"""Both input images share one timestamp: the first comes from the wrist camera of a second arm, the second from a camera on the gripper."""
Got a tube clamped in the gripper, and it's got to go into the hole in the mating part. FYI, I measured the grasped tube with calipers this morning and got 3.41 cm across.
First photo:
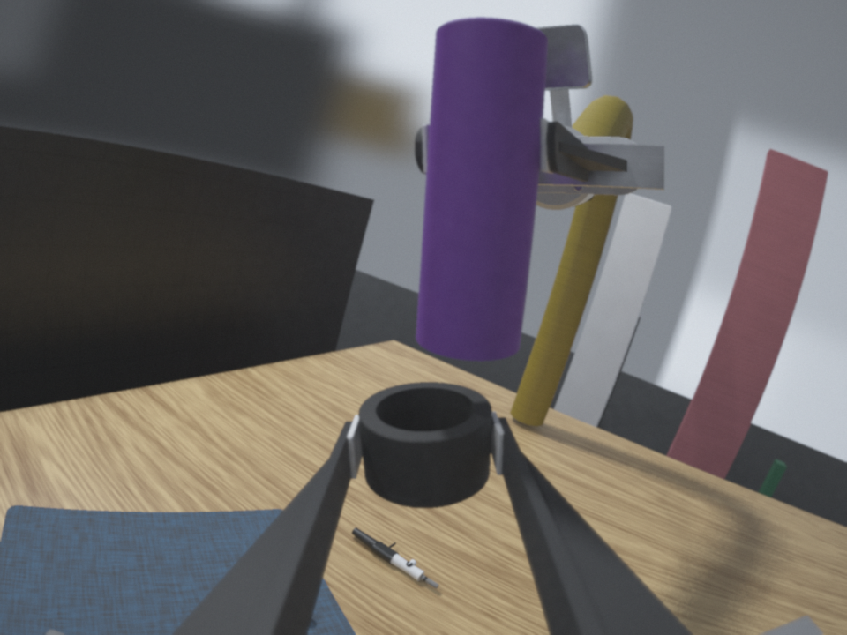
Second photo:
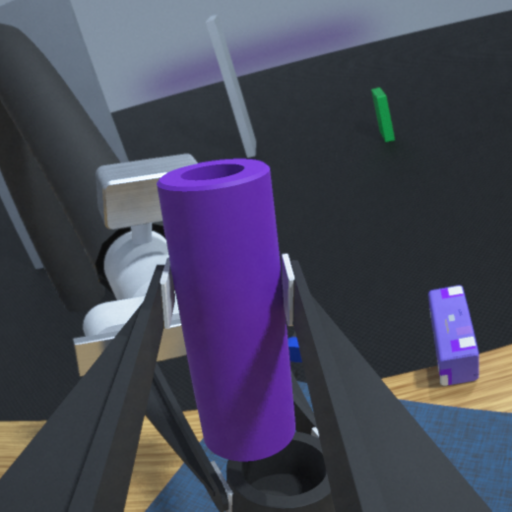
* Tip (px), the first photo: [468, 340]
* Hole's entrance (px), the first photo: [425, 407]
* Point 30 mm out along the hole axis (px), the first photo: [422, 325]
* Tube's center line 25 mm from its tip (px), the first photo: [475, 265]
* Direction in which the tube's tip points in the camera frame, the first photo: [-0.06, 0.95, 0.30]
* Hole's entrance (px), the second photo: [284, 466]
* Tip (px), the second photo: [249, 430]
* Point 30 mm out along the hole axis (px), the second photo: [286, 410]
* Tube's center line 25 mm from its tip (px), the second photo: [241, 376]
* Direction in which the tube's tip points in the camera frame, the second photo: [0.13, 0.97, 0.19]
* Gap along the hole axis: 24.6 mm
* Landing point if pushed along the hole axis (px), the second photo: [249, 475]
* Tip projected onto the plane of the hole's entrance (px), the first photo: [467, 408]
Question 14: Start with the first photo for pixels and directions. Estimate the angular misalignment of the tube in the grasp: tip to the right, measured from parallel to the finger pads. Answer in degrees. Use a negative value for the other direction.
-6
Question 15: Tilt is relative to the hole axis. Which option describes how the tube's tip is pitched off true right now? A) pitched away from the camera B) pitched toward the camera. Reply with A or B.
A
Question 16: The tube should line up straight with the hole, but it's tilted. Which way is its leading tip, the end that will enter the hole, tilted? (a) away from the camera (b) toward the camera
a
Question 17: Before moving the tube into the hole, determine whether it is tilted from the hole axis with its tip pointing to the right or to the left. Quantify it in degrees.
5 degrees left
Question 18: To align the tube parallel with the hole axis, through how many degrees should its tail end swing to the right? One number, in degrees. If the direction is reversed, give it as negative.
-5
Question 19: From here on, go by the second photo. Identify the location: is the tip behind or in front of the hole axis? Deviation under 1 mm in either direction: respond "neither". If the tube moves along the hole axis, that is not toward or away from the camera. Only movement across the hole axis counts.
In front
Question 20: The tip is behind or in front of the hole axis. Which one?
In front
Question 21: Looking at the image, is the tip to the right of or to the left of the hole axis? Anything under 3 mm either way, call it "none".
Left
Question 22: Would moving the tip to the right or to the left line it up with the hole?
Right
